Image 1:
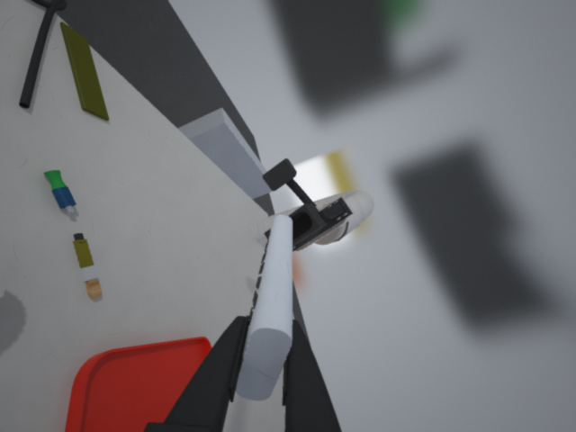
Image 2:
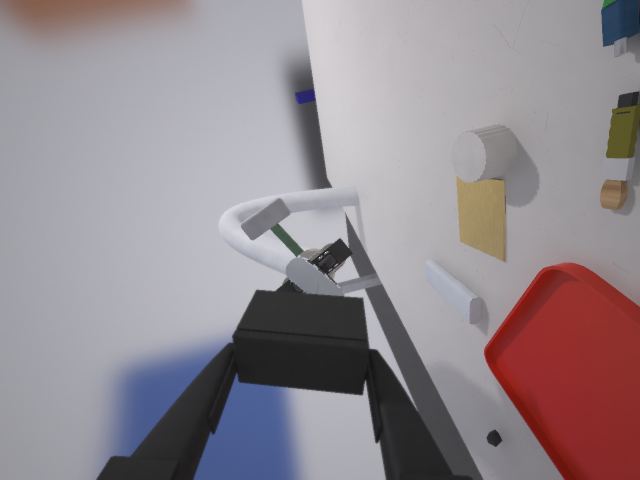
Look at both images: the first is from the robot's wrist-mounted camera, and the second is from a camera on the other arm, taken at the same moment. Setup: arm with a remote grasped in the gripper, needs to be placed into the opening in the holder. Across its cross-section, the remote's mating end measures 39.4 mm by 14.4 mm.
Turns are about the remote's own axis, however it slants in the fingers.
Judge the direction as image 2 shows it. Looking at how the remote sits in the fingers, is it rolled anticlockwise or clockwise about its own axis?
anticlockwise
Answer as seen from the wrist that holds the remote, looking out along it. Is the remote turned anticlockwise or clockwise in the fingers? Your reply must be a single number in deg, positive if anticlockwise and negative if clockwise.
-12
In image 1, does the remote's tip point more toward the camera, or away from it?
away
